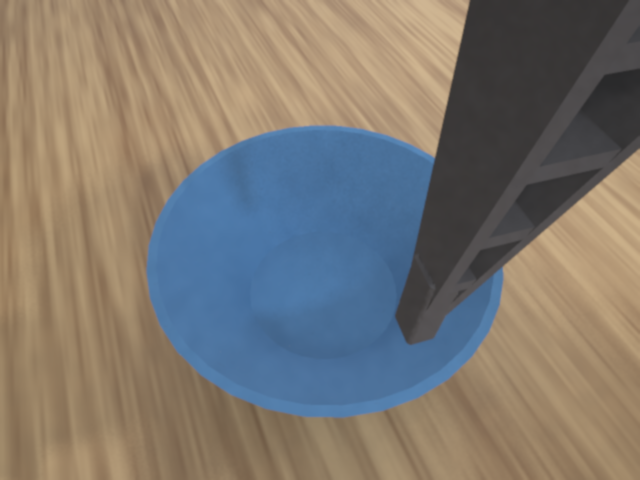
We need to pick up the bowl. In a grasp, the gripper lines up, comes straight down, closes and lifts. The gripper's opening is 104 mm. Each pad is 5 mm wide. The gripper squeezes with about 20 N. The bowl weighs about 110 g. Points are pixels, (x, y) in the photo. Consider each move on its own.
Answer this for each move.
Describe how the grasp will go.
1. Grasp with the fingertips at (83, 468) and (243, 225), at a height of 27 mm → It swings in the fingers, since they grip too far from its center of mass.
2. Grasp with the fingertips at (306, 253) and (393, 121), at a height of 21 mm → It swings in the fingers, since they grip too far from its center of mass.
